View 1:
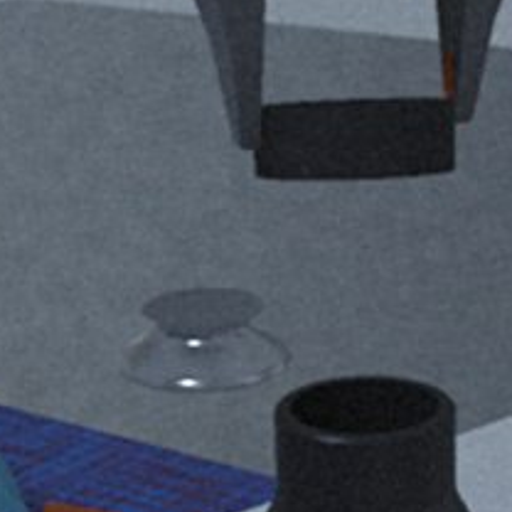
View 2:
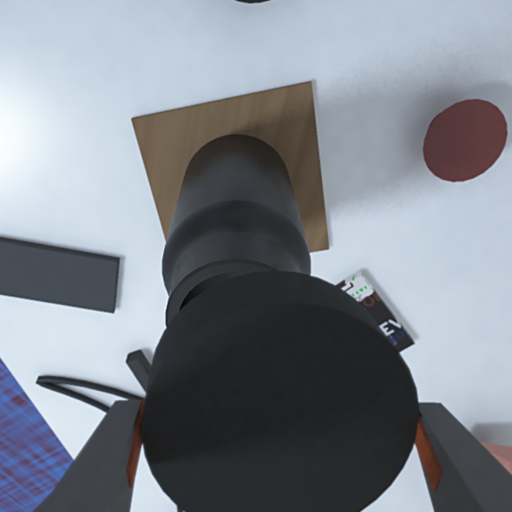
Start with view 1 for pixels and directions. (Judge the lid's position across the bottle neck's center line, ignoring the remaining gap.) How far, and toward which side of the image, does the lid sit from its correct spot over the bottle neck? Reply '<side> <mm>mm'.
left 1mm
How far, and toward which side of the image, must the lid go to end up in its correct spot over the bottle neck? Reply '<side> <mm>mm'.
right 1mm
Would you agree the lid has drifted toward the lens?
No
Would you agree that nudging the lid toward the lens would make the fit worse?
No
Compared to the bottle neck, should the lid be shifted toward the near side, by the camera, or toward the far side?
Toward the near side, 20 mm.
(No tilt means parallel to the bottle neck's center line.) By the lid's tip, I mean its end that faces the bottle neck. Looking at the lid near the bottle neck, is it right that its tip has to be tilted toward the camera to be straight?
No
